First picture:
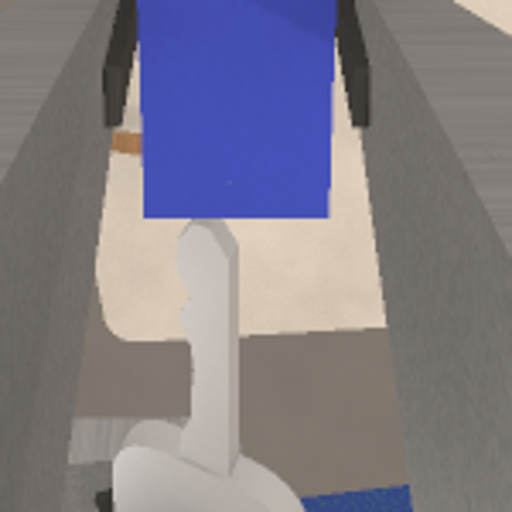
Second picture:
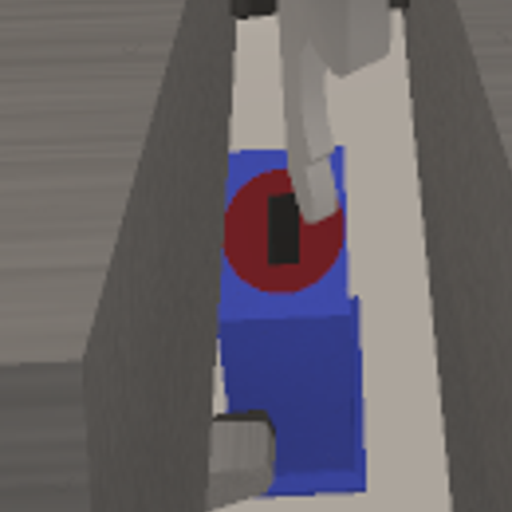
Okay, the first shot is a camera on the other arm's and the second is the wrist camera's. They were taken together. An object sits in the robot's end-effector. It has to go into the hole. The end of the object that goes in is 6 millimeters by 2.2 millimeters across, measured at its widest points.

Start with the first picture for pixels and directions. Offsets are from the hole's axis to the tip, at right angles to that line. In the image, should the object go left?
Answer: No
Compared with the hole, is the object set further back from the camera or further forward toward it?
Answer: Further back
